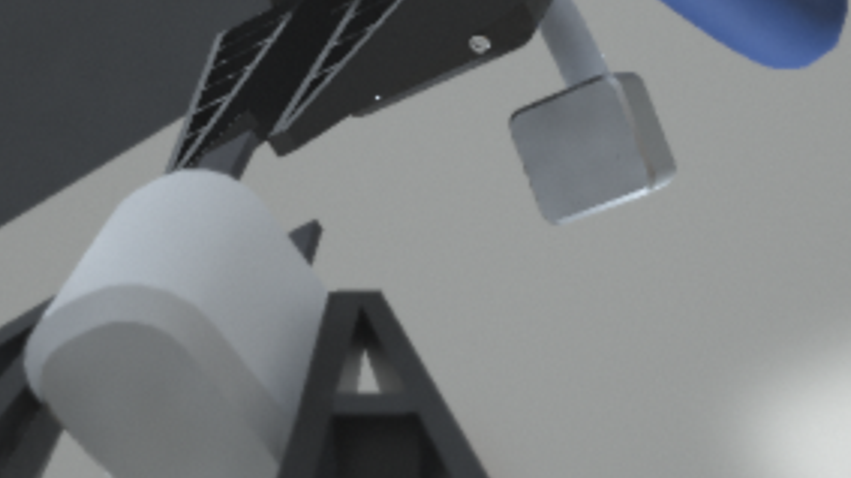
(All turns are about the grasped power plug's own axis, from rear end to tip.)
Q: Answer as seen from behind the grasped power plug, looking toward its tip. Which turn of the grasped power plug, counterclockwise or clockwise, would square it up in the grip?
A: clockwise
